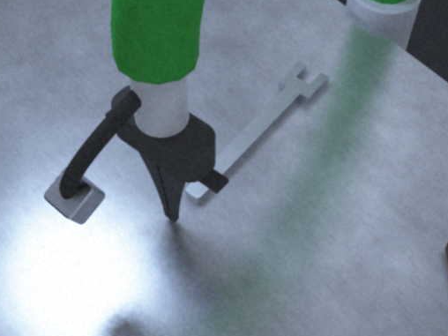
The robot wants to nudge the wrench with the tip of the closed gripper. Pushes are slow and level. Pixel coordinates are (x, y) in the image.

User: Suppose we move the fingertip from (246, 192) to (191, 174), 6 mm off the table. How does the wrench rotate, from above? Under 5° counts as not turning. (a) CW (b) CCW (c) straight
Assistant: a
